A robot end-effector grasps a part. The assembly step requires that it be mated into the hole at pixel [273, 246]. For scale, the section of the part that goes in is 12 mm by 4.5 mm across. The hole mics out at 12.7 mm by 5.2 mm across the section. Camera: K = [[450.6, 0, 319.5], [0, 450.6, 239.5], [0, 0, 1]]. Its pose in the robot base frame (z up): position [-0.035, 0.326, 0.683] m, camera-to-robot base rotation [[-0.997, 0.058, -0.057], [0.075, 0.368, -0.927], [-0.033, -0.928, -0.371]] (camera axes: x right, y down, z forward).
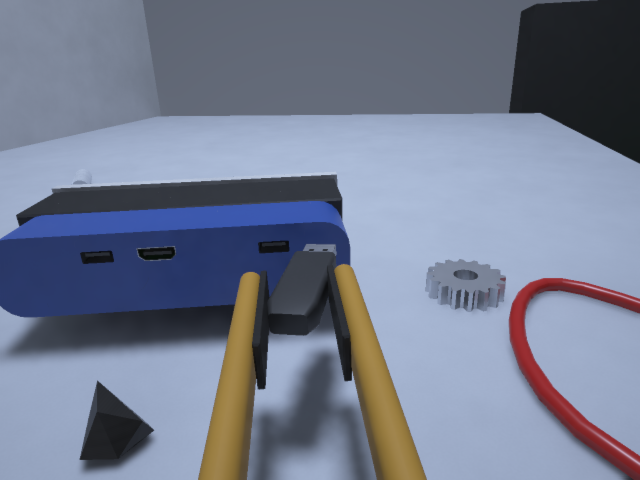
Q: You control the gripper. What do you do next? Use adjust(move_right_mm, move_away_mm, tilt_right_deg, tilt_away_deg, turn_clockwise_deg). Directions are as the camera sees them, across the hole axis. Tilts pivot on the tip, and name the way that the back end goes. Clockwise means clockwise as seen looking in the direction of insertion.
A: adjust(-19.0, 1.7, 15, -1, 1)
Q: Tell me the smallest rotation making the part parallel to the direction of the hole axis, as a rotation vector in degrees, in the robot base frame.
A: [1, 0, 15]
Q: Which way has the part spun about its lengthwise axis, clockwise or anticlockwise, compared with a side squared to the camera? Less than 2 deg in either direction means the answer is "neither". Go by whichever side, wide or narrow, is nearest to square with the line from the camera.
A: anticlockwise
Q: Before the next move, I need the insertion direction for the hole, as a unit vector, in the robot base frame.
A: [0.00, -1.00, 0.00]
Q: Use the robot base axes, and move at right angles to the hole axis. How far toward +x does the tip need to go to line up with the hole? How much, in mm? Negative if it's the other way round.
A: 19.0
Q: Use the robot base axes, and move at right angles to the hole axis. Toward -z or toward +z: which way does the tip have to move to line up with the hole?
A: -z
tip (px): [321, 249]
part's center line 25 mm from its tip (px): [308, 278]
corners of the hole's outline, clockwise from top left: [257, 242], [288, 240], [289, 251], [259, 253]
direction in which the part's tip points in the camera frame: [0.18, -0.39, 0.90]
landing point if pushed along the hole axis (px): [319, 239]
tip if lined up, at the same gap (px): [273, 256]
